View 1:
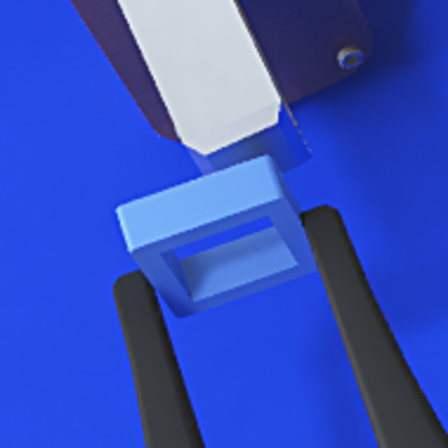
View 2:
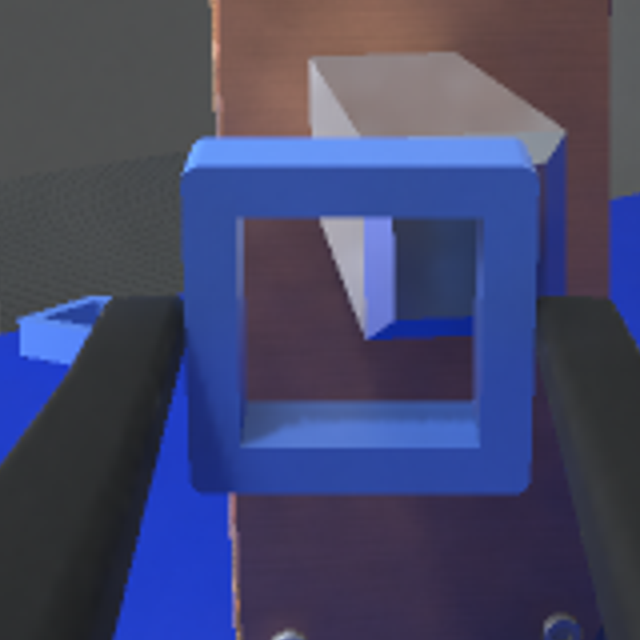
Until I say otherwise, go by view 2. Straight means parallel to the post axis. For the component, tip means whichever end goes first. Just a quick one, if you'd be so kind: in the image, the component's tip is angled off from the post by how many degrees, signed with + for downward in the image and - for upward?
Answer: -6°
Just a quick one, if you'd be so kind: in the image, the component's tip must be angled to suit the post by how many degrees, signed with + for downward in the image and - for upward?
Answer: +6°
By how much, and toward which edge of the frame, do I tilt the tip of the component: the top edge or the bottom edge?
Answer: 6° toward the bottom edge
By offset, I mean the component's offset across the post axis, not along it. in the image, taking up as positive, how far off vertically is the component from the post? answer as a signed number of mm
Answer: -2.8 mm
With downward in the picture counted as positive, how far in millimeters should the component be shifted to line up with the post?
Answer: -2.8 mm
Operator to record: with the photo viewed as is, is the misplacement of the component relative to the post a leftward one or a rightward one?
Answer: Leftward
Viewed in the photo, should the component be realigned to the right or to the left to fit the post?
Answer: Right
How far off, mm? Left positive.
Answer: 8.7 mm
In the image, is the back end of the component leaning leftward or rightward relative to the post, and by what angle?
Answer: Leftward, 6°
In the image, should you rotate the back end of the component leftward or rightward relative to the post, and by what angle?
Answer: Rightward, 6°
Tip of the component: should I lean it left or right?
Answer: Left.
